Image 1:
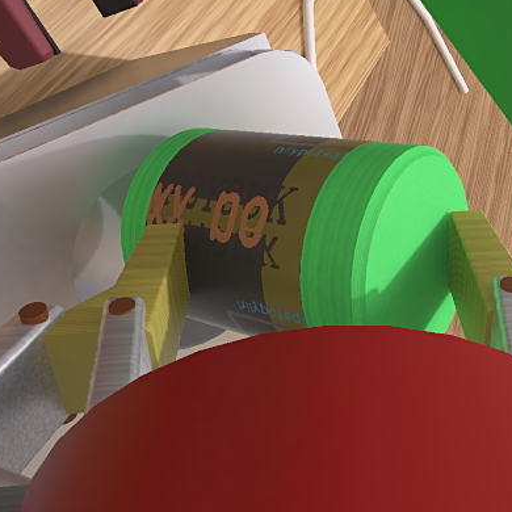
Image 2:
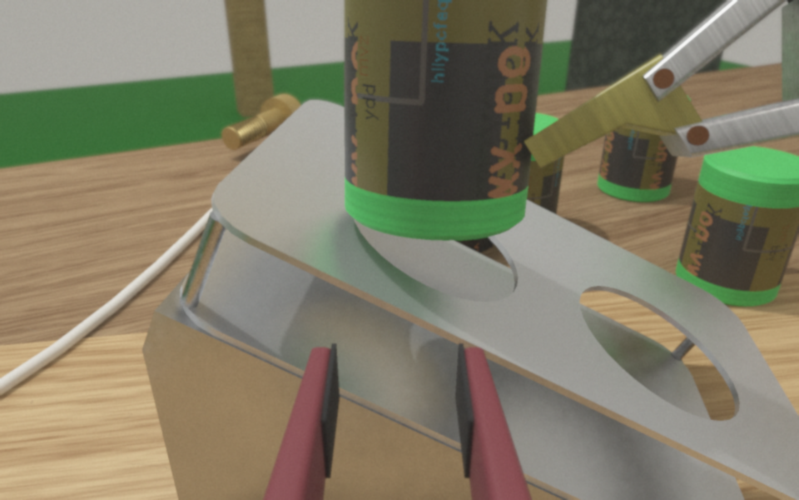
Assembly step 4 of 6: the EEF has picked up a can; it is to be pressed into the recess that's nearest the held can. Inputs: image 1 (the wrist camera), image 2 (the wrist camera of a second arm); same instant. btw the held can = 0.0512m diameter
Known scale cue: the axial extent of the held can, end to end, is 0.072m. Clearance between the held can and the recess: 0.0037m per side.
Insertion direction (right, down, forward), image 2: [-0.42, 0.77, 0.48]

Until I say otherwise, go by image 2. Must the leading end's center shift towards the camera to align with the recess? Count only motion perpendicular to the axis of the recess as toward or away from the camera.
No

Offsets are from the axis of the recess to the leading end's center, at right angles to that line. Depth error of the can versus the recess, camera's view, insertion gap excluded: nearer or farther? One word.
nearer
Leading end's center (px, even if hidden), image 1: [195, 220]
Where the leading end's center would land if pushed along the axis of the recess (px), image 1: [182, 211]
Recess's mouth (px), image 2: [436, 237]
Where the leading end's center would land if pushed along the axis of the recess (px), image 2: [414, 247]
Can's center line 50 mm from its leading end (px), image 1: [343, 247]
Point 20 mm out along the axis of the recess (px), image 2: [466, 185]
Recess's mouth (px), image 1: [180, 256]

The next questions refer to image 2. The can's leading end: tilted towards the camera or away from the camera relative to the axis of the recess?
Towards

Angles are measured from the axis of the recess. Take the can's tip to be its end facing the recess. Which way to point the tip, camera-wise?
Away from the camera.
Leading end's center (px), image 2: [434, 213]
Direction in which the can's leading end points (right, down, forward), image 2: [-0.03, 0.94, 0.34]

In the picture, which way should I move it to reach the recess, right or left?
right

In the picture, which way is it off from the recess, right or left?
left
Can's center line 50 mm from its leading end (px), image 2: [443, 28]
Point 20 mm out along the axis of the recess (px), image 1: [201, 275]

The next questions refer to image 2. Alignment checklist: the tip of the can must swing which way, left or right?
left

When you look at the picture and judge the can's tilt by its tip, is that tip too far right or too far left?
The tip is too far right.
